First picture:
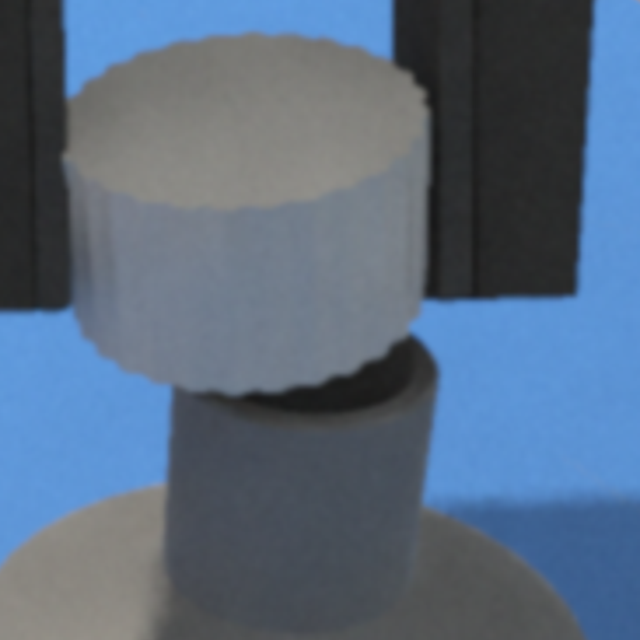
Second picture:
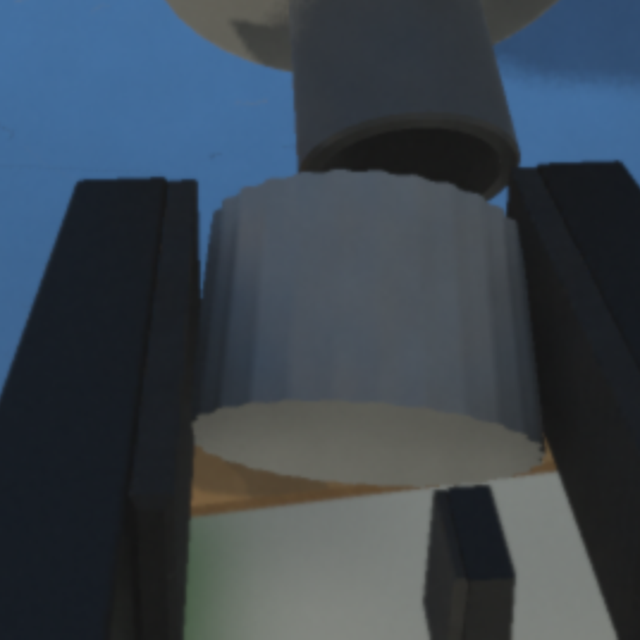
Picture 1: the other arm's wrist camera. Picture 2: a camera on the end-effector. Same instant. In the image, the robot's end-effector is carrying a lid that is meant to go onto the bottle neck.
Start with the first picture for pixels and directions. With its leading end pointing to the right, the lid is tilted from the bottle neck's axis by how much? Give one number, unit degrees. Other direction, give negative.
5.6

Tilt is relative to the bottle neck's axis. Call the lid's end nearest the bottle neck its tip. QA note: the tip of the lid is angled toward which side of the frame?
Right

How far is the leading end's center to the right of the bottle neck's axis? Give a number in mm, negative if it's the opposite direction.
-4.8

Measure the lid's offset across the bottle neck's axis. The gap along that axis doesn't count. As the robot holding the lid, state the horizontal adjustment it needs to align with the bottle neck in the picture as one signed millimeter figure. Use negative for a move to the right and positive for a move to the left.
-4.8 mm

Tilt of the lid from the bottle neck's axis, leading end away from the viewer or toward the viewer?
Away

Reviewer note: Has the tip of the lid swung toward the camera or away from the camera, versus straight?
The tip has swung 5.0° away from the camera.

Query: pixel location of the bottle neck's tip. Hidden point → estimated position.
(306, 359)

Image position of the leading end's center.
(247, 294)

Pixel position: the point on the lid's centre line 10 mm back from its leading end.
(242, 173)

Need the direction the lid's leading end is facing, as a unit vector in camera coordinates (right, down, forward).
[0.09, 0.76, 0.65]

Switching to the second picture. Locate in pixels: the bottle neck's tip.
(409, 176)

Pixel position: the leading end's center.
(363, 237)

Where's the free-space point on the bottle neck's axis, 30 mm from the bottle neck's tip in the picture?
(480, 636)

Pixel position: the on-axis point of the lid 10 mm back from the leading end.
(362, 375)

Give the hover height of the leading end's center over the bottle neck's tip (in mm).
5.4

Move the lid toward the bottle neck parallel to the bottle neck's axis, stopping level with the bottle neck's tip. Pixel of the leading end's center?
(357, 175)

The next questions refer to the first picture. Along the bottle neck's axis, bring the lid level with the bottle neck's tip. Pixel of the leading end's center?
(242, 358)

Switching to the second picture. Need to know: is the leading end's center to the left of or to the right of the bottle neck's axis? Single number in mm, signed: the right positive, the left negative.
-4.7

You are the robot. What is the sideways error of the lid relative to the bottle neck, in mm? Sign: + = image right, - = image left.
-4.7 mm

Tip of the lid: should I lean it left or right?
Left.

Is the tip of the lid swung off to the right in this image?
Yes.

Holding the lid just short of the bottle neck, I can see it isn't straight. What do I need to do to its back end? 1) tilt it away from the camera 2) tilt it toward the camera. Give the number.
2

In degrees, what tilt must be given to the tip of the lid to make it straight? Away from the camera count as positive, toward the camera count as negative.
+2.7°
